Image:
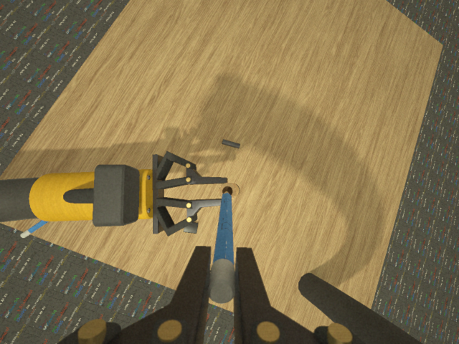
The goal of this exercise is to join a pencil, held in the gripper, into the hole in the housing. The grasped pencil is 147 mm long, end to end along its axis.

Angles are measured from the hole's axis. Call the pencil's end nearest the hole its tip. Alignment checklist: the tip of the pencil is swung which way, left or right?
left

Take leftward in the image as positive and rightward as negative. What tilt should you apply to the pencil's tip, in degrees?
-6.5°

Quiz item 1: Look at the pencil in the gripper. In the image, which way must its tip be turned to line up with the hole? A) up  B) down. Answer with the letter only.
B

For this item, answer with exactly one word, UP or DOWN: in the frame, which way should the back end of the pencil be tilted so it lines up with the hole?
UP
